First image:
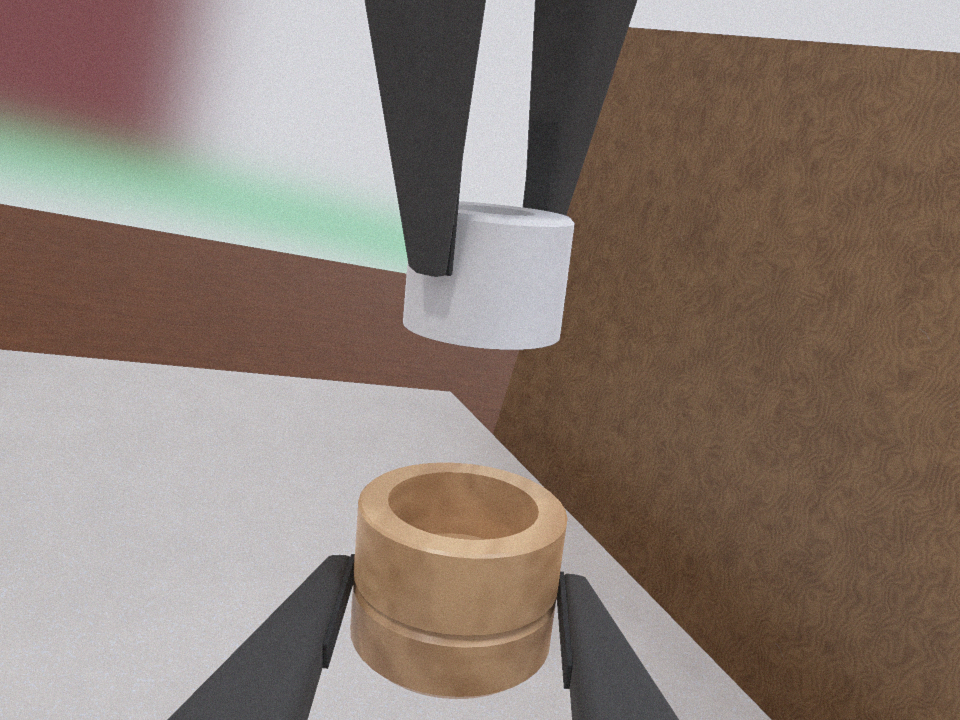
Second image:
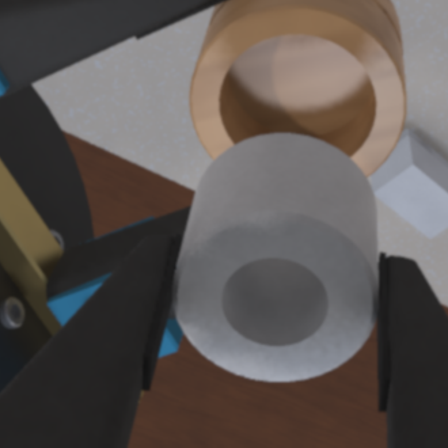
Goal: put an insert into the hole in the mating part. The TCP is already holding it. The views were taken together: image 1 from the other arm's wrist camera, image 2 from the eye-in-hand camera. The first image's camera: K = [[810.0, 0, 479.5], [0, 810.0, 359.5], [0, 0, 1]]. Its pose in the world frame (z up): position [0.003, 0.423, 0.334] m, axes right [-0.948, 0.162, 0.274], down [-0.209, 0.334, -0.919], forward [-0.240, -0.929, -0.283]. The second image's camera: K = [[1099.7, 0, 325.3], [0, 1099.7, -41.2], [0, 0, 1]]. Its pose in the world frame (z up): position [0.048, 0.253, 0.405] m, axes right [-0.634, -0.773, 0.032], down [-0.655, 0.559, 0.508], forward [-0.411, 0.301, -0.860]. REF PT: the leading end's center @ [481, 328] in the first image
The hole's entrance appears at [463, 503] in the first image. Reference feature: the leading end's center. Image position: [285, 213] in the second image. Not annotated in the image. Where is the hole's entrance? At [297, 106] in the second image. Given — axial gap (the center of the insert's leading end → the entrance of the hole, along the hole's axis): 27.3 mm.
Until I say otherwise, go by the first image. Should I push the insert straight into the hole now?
Yes. It's lined up and straight, so guide it straight in.
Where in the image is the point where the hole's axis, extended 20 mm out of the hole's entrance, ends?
[476, 377]
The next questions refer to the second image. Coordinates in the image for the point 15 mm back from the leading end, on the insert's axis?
[276, 292]
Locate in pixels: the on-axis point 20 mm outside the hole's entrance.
[288, 181]
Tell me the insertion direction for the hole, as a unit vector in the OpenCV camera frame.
[0.03, -0.36, 0.93]
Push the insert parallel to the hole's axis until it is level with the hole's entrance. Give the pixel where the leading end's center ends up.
[297, 106]
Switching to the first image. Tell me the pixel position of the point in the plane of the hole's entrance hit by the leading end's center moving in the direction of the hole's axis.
[463, 503]
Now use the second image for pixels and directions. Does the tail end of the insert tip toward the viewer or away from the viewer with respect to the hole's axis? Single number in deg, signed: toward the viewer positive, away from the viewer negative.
0.0
